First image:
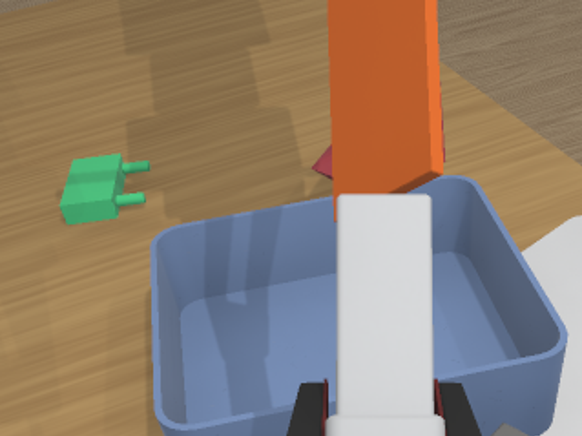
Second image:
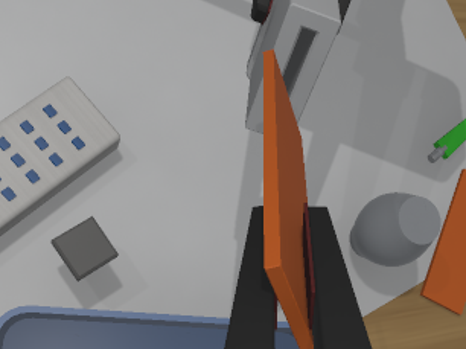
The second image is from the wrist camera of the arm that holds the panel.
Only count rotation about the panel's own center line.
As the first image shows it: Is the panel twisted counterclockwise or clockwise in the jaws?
Clockwise
